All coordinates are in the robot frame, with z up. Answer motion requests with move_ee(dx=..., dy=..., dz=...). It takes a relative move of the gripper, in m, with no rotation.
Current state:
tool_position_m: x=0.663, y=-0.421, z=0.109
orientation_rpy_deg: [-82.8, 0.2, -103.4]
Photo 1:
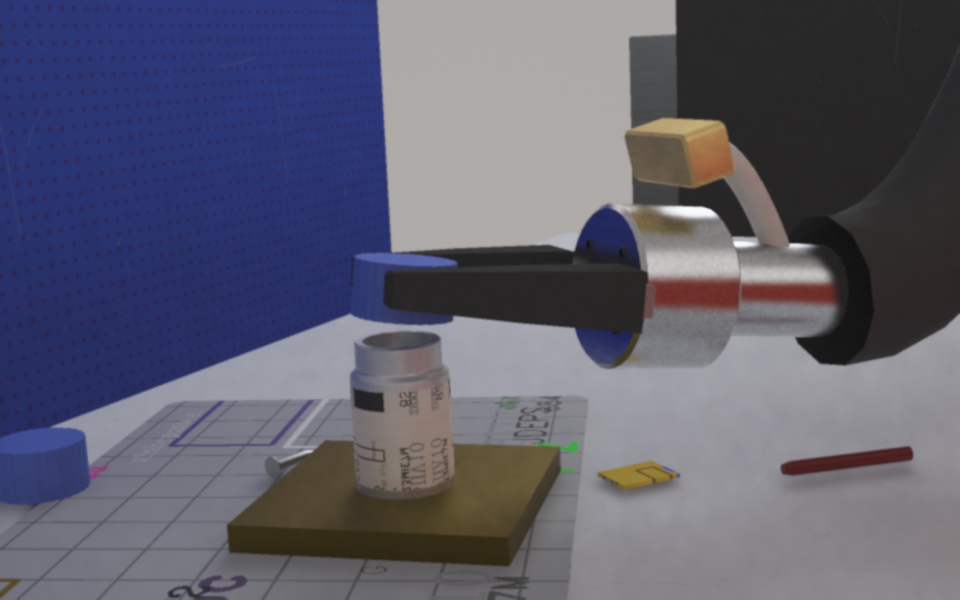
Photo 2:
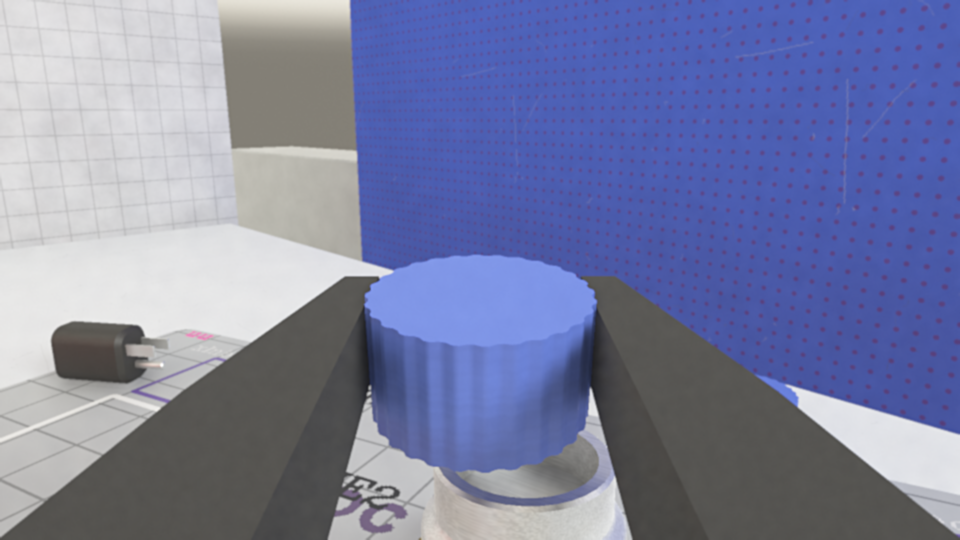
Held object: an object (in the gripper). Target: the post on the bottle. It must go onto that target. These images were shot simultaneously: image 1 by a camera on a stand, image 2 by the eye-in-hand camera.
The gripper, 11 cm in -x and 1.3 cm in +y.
move_ee(dx=-0.110, dy=0.013, dz=0.000)
